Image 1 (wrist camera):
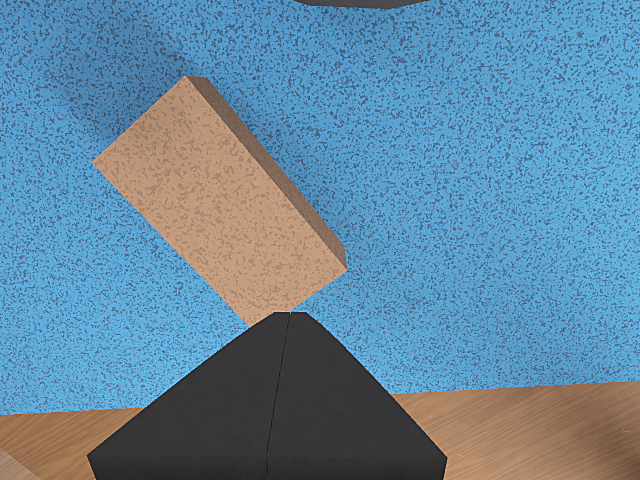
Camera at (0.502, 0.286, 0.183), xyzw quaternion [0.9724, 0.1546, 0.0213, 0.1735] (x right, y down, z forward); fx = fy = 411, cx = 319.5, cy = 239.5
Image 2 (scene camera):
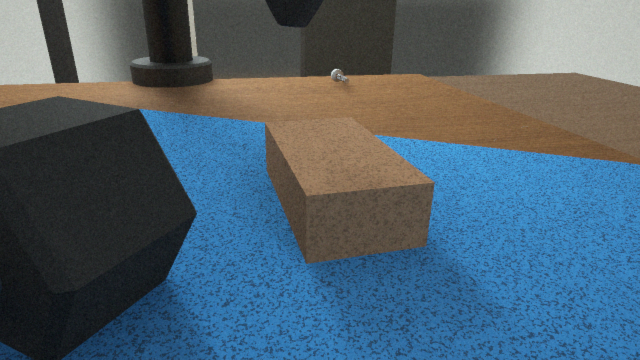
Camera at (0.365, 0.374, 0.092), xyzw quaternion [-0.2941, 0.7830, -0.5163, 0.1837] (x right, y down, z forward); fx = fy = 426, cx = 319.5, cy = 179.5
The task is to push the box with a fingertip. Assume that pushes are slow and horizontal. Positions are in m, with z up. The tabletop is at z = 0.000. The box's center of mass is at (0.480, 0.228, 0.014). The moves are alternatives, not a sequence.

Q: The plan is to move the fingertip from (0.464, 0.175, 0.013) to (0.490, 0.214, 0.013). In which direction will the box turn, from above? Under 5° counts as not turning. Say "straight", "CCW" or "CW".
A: CCW

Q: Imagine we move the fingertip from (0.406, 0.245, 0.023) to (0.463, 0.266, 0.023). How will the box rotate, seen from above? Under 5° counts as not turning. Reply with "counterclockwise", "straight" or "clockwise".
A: clockwise

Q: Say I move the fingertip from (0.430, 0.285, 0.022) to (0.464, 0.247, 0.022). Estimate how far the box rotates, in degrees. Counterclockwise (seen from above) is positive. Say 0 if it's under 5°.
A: 0

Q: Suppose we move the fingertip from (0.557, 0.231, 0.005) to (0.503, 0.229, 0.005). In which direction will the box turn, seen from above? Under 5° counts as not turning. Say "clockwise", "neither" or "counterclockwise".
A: clockwise

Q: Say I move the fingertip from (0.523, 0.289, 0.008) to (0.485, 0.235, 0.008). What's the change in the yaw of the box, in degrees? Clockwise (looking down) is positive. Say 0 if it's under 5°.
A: 0

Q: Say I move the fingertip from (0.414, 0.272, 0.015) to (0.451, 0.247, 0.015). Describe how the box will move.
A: It slides along with almost no turn.

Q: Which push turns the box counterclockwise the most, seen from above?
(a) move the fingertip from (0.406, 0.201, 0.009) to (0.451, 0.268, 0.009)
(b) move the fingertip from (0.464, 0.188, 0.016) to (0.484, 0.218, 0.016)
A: (b)
